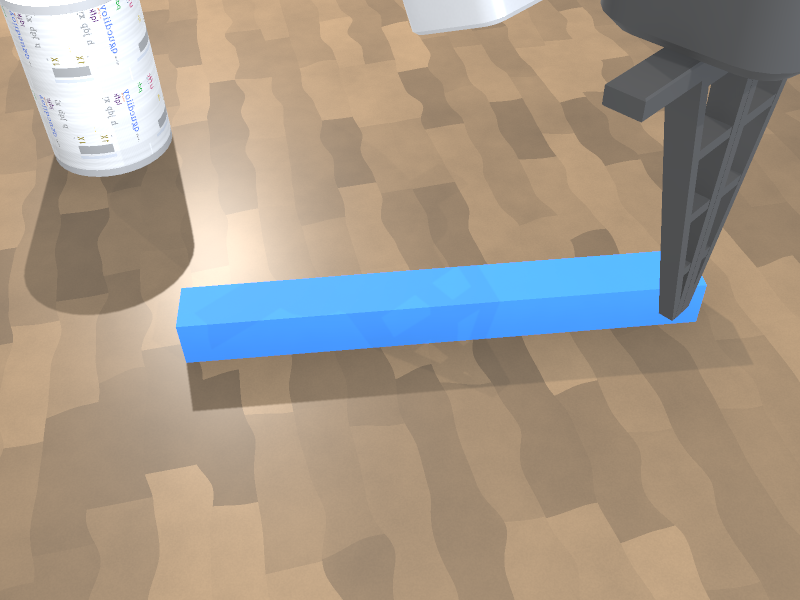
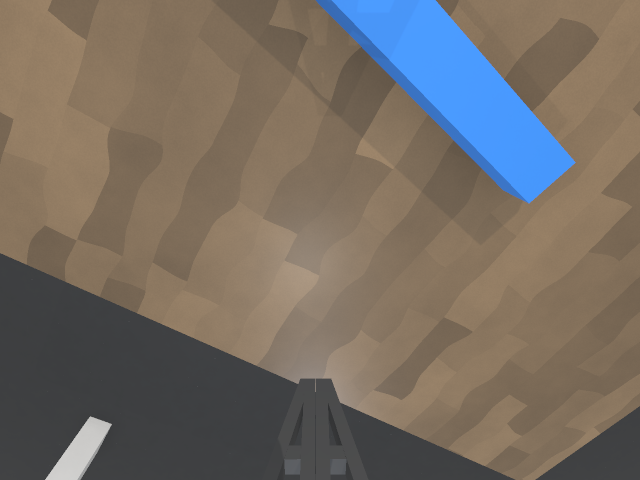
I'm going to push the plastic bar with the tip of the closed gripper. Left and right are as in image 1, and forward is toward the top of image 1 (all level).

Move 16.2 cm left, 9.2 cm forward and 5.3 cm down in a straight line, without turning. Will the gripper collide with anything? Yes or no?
No
